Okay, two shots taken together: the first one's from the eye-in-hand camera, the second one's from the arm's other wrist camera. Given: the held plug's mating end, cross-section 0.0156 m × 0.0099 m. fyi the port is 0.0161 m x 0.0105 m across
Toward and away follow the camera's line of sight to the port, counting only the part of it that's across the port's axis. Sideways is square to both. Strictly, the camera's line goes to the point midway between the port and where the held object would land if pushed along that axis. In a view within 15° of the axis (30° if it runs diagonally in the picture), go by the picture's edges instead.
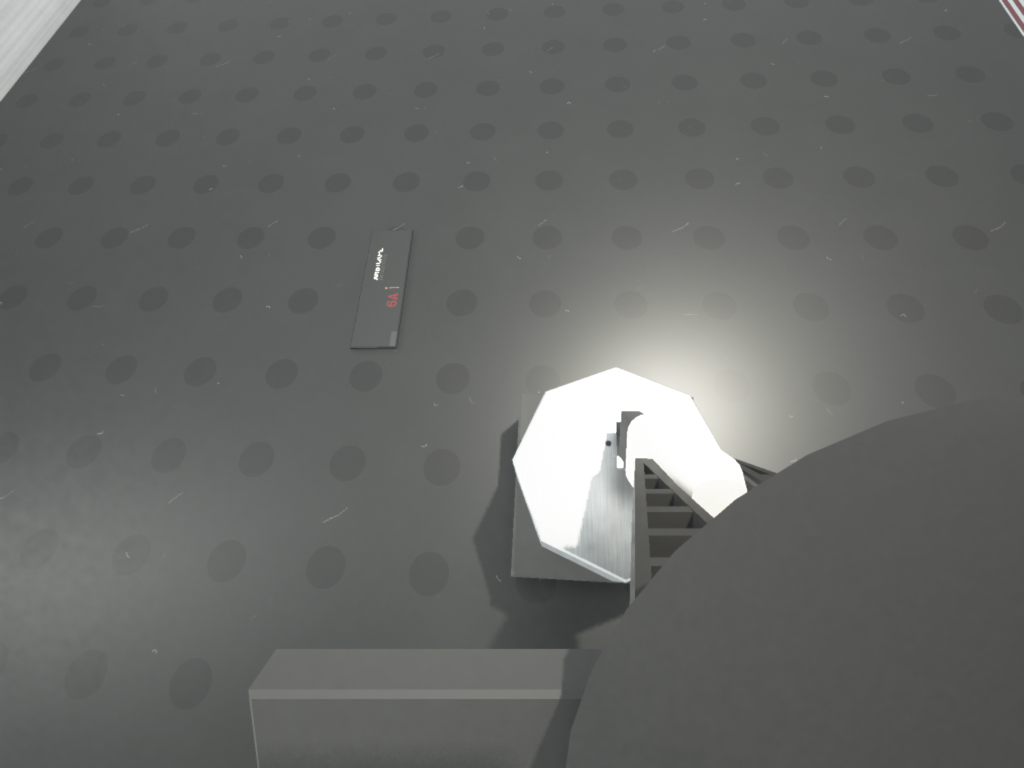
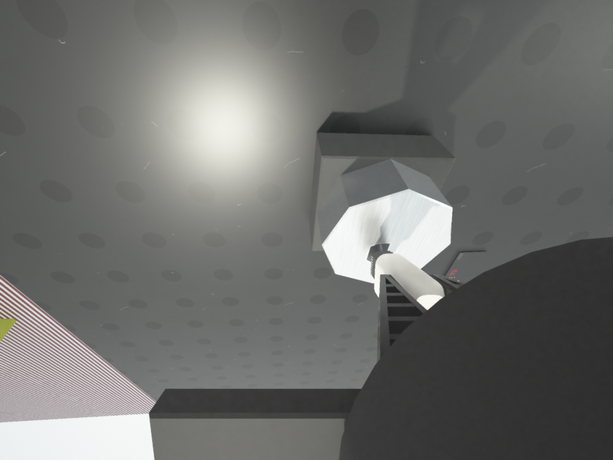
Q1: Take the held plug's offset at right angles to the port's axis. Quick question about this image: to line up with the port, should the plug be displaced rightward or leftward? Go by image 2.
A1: It should be displaced rightward.

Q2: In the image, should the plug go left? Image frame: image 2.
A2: No

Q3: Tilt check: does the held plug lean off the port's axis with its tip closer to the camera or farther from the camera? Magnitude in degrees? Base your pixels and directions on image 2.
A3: 33° farther

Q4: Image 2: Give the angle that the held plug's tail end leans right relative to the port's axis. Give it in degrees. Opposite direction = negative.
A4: 9

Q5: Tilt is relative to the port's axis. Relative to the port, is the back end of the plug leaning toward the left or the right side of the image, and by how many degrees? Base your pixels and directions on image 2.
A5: Toward the right side, 9 degrees

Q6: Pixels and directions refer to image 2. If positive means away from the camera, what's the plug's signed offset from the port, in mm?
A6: +2.0 mm

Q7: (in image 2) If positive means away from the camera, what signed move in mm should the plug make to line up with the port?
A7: -2.0 mm

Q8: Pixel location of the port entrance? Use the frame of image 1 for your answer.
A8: x=632, y=444

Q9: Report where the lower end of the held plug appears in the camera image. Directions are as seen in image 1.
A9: x=634, y=433

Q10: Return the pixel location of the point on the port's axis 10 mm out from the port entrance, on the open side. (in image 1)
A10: x=638, y=436

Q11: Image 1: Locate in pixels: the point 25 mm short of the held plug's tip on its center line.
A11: x=660, y=459

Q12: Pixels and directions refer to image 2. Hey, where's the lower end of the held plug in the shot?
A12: x=379, y=264

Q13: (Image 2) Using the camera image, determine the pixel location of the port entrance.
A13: x=377, y=253

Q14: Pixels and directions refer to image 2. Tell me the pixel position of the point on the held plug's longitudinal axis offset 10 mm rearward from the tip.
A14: x=385, y=270

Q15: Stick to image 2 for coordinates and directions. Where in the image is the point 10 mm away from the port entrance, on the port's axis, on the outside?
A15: x=382, y=267

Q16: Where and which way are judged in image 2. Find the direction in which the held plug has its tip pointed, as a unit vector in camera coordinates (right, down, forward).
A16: [0.00, -0.17, 0.98]

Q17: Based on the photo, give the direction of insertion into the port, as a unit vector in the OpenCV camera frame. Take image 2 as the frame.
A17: [-0.06, -0.69, 0.72]

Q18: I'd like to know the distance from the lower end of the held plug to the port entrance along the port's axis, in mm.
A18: 6.1

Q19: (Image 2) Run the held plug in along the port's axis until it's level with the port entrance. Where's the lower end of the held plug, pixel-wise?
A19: x=376, y=255

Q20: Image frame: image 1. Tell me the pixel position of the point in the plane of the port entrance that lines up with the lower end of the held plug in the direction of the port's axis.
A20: x=631, y=438

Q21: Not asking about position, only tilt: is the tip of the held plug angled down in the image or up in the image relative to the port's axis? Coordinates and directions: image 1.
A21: Up

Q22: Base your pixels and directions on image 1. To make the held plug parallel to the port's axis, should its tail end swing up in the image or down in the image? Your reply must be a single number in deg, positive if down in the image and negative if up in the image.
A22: -34
